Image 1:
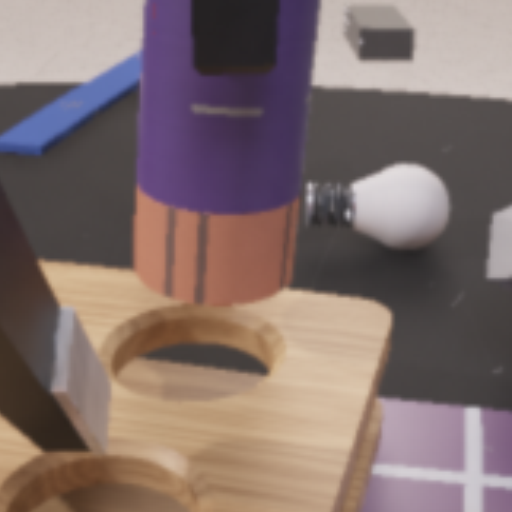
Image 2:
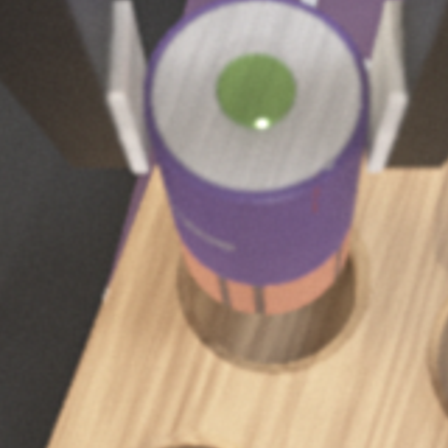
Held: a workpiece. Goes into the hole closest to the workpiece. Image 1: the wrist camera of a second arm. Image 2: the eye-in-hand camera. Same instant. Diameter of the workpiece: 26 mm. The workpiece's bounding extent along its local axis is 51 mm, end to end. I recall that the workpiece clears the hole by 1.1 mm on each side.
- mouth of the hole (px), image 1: (192,348)
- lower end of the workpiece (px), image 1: (213,271)
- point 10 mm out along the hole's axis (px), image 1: (190,298)
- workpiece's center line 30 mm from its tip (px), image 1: (225,98)
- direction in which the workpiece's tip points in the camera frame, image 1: [-0.10, 0.80, 0.59]
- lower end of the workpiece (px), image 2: (265,232)
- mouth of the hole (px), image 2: (273,276)
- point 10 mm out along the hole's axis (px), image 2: (274,263)
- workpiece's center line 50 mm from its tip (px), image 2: (256,92)
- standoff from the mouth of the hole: 14 mm
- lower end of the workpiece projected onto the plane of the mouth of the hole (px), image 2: (264,253)
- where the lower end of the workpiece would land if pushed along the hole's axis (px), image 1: (215,343)

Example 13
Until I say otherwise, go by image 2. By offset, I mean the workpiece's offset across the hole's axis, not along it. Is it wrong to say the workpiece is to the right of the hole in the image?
Yes

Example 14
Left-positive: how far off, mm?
1 mm

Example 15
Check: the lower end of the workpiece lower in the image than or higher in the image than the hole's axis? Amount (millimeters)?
higher, 4 mm

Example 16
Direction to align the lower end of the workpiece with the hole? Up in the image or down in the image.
down

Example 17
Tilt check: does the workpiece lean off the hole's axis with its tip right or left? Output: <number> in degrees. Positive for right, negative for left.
2

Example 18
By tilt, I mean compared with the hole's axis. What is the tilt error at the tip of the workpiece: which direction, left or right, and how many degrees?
Right, 2°

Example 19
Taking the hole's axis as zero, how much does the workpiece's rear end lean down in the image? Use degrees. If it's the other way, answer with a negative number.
-4
